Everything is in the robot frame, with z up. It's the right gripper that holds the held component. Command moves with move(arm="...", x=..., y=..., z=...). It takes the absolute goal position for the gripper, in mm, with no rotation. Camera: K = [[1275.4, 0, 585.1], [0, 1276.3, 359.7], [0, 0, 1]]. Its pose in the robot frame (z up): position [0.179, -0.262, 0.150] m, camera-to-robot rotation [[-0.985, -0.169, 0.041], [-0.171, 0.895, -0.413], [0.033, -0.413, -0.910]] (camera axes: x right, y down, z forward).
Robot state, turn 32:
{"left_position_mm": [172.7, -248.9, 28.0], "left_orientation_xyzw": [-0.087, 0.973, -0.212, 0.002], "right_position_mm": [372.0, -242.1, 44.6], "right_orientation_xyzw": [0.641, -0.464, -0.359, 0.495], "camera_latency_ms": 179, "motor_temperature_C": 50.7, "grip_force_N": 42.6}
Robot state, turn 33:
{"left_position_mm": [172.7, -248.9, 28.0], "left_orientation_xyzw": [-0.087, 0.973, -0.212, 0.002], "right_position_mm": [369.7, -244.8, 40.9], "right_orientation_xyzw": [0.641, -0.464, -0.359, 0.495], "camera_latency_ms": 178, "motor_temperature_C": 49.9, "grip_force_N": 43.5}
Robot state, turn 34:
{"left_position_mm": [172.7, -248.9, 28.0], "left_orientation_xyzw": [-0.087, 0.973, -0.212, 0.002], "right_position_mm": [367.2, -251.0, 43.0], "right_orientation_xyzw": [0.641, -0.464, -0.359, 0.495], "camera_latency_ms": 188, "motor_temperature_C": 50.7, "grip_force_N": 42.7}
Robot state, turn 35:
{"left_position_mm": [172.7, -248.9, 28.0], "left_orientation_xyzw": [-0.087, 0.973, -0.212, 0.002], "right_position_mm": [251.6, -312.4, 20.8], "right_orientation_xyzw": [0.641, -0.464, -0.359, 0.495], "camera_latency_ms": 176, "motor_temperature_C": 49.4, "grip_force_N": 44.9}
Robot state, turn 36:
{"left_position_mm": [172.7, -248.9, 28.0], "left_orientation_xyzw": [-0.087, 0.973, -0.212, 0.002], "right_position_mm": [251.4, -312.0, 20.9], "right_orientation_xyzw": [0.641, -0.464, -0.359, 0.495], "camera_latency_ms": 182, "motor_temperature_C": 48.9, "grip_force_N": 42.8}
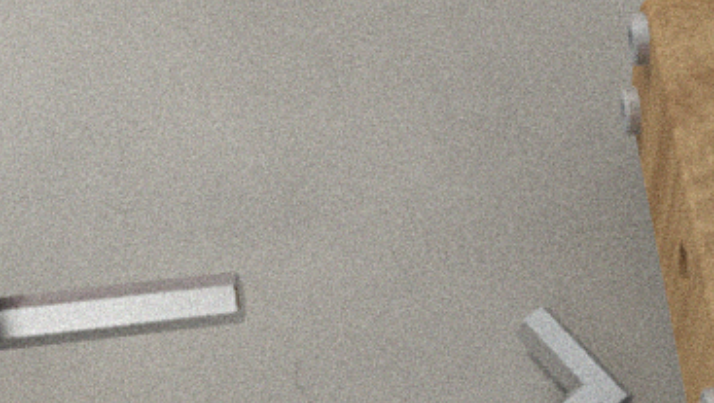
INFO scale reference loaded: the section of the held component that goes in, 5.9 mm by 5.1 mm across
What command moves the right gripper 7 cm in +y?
move(arm="right", x=251.4, y=-242.0, z=20.9)
